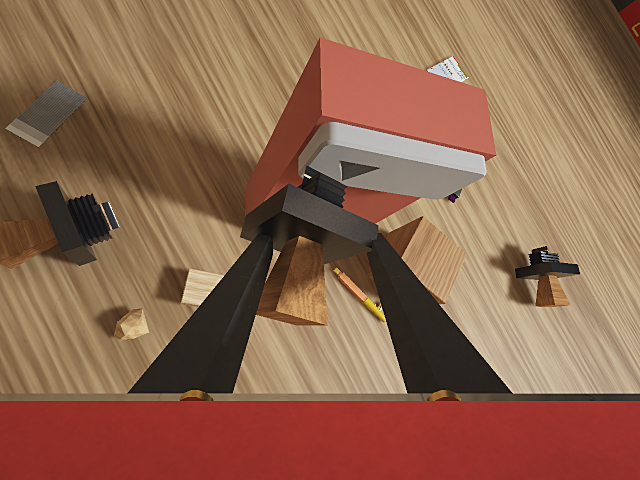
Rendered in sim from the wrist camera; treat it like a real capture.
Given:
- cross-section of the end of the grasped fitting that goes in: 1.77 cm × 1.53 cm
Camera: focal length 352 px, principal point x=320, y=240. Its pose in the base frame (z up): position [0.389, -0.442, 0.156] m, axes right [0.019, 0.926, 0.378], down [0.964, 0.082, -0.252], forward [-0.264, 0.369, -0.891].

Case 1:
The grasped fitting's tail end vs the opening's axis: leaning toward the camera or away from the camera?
toward
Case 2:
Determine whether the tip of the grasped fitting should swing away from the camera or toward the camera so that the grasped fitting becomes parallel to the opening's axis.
toward
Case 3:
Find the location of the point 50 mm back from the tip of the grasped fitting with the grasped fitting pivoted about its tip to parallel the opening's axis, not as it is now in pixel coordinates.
x=320, y=294
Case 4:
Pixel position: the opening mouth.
x=353, y=170
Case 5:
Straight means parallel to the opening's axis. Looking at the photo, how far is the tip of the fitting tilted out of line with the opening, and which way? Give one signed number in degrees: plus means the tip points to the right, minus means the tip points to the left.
11°
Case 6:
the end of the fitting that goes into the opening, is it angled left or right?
right
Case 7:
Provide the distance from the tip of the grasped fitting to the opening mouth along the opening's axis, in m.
0.0068 m
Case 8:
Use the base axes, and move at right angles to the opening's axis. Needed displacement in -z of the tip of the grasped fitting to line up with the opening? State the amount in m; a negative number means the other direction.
-0.0001
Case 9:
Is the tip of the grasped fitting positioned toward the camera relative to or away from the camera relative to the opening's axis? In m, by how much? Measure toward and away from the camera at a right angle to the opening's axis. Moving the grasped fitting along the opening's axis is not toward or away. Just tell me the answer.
toward, 0.0077 m
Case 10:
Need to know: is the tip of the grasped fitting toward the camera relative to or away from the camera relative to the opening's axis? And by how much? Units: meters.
toward, 0.0077 m
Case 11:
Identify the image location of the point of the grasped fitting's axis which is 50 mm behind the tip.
x=293, y=289
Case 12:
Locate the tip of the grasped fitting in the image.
x=317, y=178
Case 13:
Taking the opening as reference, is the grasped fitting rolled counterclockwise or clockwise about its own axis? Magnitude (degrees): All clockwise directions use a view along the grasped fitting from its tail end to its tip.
clockwise, 10°
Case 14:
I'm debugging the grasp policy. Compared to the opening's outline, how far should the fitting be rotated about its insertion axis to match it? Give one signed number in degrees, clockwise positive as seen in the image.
-10°
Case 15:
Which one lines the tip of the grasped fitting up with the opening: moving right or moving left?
right
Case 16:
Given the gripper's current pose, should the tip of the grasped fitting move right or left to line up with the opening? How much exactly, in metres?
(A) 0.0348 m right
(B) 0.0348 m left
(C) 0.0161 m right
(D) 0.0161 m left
C
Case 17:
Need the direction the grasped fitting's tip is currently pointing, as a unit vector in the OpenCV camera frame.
[0.18, -0.92, 0.35]
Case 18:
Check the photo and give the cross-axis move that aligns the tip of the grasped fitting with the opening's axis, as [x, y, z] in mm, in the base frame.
[0.0, 17.9, 0.1]
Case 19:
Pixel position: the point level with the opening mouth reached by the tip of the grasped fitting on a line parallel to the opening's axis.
x=317, y=163
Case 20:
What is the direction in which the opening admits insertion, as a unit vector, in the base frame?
[-1.00, 0.00, 0.00]
